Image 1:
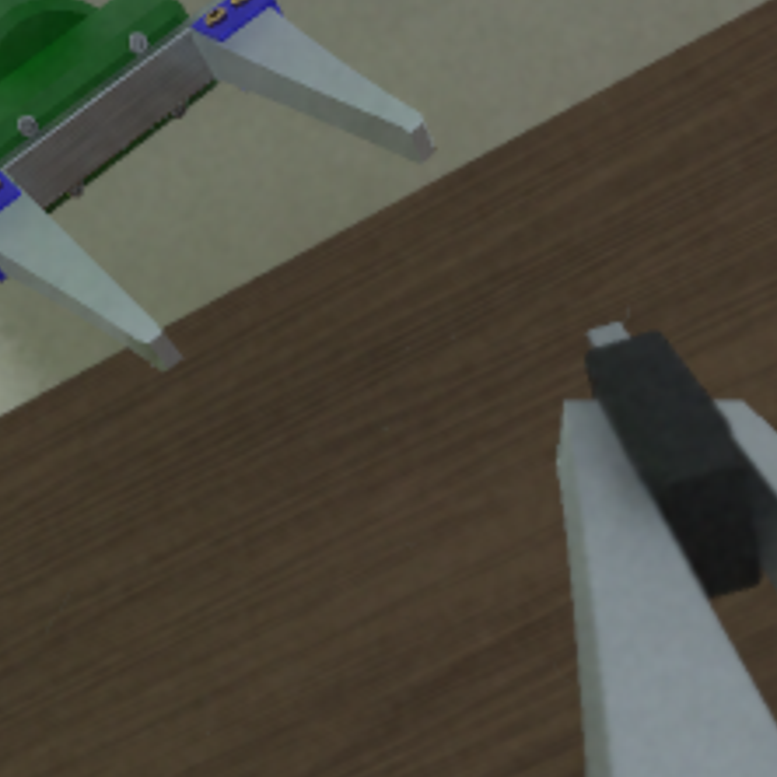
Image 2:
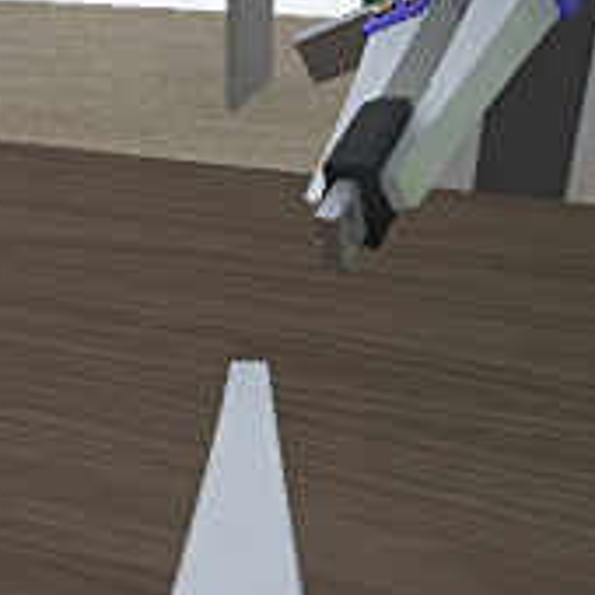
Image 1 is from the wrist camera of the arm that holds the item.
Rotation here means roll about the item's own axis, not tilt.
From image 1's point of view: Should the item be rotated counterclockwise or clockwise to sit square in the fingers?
clockwise
